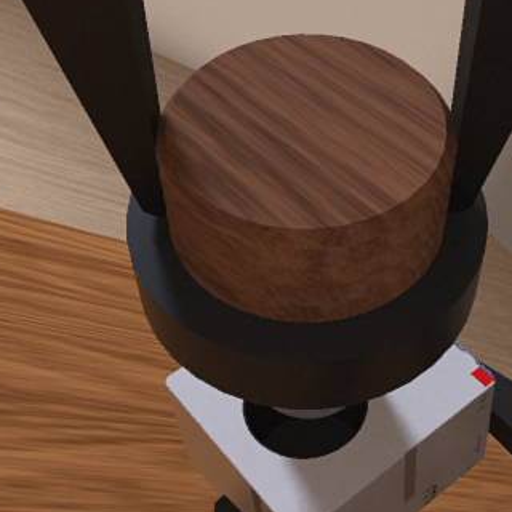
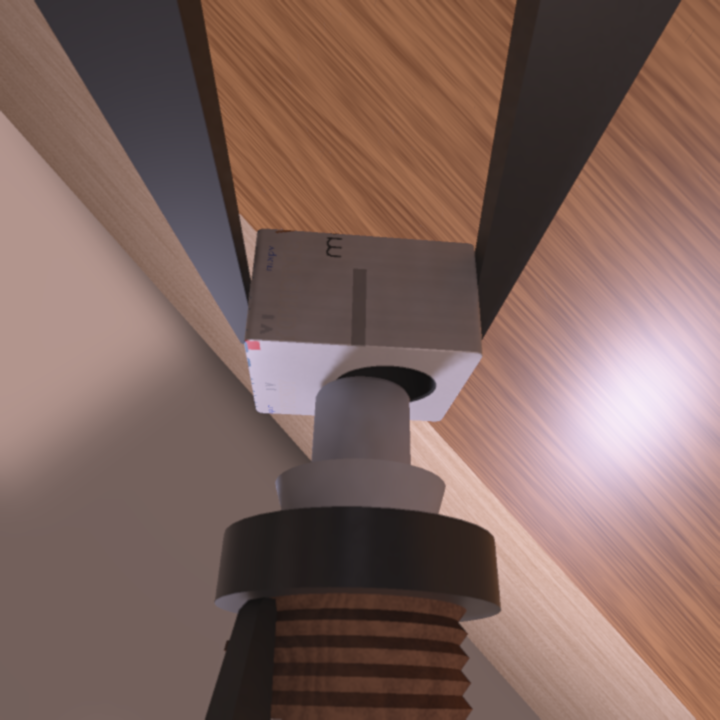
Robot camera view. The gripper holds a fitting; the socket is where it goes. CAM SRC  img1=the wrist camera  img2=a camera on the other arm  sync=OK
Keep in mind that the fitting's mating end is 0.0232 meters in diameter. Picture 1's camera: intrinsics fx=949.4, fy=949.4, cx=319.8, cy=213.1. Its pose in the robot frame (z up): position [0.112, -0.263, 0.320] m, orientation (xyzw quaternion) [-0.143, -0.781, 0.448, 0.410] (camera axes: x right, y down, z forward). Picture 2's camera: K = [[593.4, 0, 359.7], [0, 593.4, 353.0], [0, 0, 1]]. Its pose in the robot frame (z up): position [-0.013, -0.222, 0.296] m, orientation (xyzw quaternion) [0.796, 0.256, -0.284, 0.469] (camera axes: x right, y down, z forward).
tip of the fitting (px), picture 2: x=362, y=397

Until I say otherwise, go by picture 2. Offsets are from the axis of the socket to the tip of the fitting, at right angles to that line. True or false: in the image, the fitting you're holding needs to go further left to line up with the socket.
False

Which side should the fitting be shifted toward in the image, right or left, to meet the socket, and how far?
Right, 5.5 mm
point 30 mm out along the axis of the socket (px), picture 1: x=294, y=306
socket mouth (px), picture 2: x=385, y=386

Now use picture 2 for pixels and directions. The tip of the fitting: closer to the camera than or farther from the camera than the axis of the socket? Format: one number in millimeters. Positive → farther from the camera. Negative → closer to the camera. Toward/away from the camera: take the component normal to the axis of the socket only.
+4.4
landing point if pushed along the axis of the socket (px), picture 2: x=362, y=393
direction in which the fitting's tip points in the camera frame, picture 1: [0.00, 0.66, 0.75]
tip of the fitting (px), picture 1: x=309, y=369
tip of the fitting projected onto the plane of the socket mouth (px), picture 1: x=309, y=372
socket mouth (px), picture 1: x=305, y=402
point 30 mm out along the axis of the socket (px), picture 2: x=385, y=513
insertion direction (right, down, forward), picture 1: [0.05, 0.69, 0.72]
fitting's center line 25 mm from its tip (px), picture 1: x=308, y=295
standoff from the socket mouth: 1.1 mm

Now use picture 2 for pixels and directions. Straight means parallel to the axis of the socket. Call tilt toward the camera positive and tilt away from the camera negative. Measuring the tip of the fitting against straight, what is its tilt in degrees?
-4°
